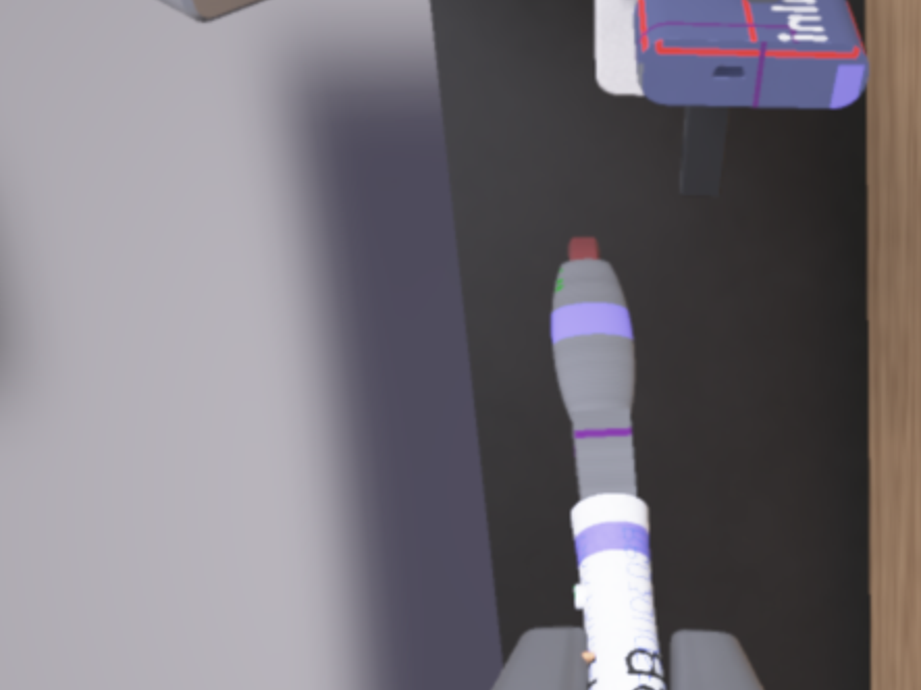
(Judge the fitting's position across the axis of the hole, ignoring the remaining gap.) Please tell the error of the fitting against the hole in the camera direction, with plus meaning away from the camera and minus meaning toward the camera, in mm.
+7.6 mm

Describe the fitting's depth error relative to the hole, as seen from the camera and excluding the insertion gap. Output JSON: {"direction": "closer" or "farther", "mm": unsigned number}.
{"direction": "farther", "mm": 7.6}

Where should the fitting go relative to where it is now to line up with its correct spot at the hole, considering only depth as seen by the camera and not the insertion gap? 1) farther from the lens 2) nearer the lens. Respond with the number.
2

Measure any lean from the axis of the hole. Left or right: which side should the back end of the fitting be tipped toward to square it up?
Left

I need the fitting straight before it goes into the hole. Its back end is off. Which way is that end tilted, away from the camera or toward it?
Away from the camera.

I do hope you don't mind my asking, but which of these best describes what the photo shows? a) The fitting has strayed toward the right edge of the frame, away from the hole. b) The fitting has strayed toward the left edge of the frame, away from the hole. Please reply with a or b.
b

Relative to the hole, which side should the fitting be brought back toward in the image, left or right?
Right
